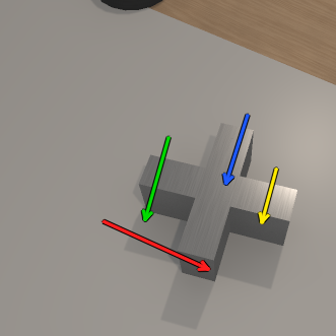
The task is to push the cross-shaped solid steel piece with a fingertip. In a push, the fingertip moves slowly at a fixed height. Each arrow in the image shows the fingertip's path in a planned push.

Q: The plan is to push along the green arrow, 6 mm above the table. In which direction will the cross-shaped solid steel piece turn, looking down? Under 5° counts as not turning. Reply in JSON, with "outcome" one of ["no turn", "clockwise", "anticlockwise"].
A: {"outcome": "anticlockwise"}

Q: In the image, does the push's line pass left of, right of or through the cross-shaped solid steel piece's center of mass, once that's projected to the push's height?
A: Left of it

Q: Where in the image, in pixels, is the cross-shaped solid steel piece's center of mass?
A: (218, 201)

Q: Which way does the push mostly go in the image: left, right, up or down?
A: down

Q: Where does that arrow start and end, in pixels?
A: From (168, 137) to (145, 219)
